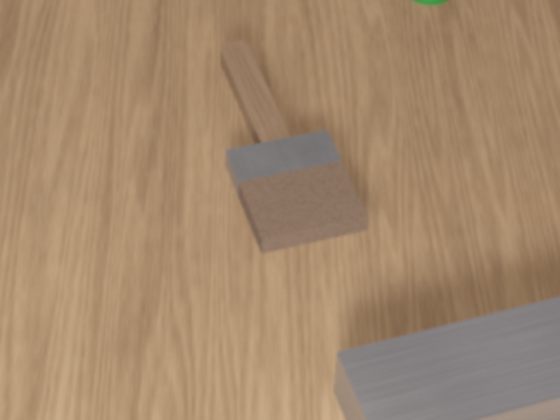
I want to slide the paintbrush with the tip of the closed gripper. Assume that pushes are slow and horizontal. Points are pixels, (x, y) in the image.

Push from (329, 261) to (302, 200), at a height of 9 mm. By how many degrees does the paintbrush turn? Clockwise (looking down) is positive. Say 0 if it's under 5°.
0

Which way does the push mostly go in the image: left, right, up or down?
up
